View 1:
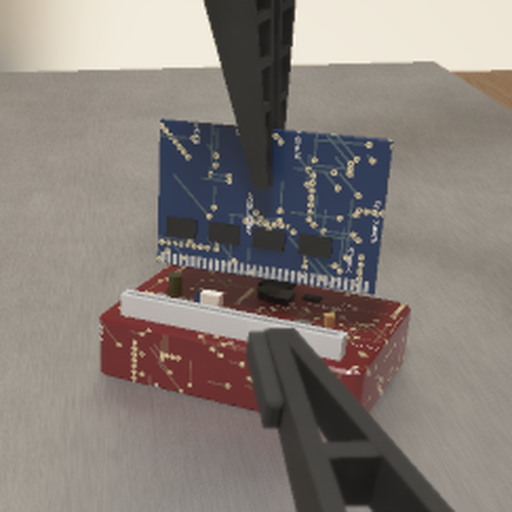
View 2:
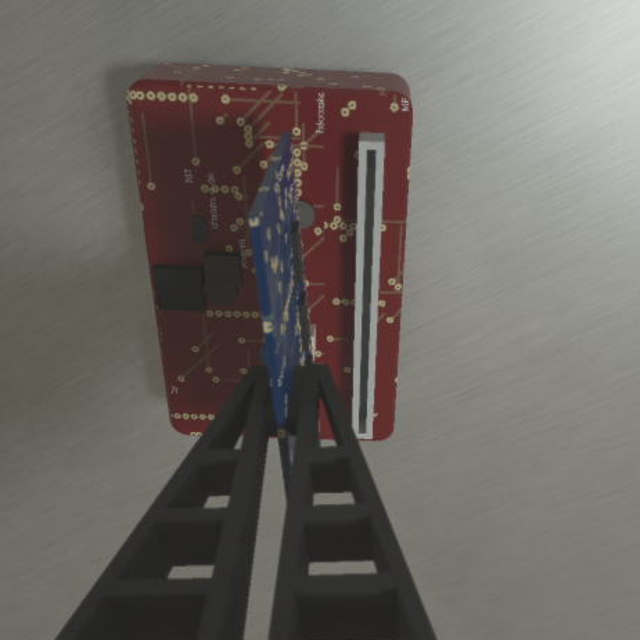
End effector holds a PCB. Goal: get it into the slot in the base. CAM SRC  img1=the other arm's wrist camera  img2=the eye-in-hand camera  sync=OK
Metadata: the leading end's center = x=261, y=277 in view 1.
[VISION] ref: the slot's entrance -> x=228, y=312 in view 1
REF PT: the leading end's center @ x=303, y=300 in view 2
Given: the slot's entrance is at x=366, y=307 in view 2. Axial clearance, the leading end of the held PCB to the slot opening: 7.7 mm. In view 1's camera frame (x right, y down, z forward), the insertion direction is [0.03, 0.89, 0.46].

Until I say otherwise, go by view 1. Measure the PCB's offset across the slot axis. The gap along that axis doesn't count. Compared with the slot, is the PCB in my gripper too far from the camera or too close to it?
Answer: It's too far from the camera.
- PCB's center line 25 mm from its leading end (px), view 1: x=266, y=199
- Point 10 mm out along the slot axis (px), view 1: x=230, y=282
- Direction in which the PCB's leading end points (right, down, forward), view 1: [0.03, 0.88, 0.47]
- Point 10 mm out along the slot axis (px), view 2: x=365, y=328
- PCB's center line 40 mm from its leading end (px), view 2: x=284, y=406
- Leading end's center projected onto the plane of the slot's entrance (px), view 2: x=306, y=284
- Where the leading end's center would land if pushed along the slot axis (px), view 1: x=259, y=300
